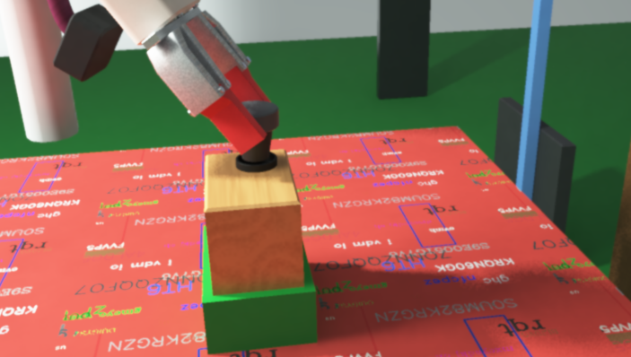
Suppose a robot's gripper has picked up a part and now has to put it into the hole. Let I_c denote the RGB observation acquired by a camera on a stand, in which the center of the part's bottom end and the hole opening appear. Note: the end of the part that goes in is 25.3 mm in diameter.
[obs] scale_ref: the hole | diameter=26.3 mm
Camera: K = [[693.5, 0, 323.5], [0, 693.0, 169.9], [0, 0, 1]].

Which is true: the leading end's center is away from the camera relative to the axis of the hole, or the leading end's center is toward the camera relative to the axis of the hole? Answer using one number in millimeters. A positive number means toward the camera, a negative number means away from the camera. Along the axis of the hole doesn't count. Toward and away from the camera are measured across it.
1.7
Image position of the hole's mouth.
[256, 157]
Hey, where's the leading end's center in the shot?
[255, 156]
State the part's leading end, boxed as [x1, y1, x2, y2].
[242, 151, 269, 161]
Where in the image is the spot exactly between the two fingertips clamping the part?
[260, 132]
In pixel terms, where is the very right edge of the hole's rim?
[274, 156]
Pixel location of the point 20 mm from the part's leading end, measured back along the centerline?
[254, 129]
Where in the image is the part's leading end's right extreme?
[269, 155]
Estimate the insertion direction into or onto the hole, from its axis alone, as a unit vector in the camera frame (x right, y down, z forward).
[0.02, 0.92, 0.39]
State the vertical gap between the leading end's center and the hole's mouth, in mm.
1.3 mm
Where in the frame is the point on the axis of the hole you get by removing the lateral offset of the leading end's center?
[256, 155]
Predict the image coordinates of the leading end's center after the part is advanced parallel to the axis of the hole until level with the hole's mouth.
[255, 158]
